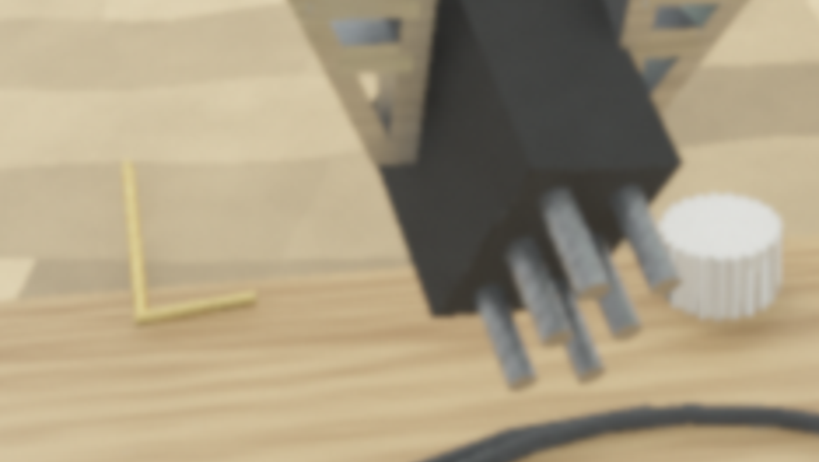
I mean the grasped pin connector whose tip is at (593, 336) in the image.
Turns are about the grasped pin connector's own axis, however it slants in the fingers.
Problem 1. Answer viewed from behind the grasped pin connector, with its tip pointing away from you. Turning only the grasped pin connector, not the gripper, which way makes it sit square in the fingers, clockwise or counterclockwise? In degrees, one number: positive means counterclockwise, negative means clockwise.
-13

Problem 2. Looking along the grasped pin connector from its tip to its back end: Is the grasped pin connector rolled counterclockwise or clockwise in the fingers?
Clockwise
